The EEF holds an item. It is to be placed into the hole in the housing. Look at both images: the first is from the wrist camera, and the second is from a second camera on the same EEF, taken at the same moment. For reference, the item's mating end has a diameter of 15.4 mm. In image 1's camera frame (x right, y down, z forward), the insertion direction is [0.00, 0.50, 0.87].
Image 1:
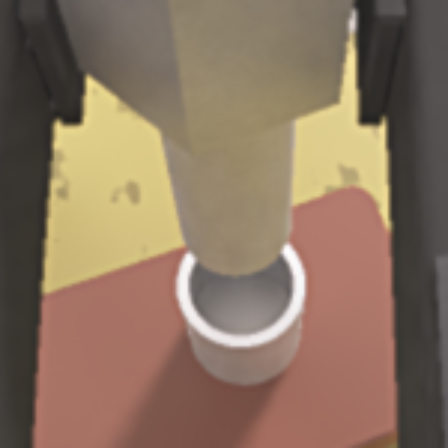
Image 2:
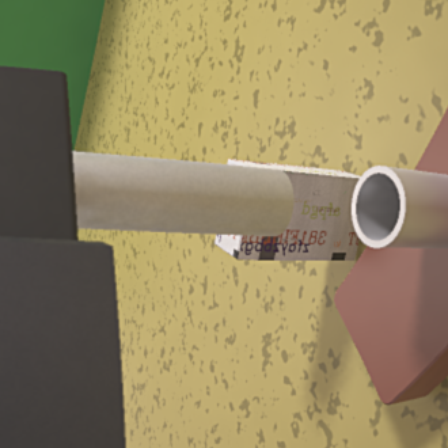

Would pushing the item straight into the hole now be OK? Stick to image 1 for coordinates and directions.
Not yet. Shift the item 0.8 mm away from the camera. Then slide it straight in.
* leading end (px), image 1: (235, 222)
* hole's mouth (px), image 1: (241, 284)
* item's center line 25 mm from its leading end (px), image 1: (230, 155)
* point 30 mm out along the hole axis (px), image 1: (236, 227)
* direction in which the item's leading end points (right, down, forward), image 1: [0.00, 0.49, 0.87]
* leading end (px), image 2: (274, 202)
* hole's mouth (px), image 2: (377, 206)
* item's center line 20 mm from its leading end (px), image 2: (198, 197)
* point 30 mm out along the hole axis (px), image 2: (289, 200)
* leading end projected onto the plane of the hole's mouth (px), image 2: (378, 209)
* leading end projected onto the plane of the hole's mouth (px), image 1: (241, 289)
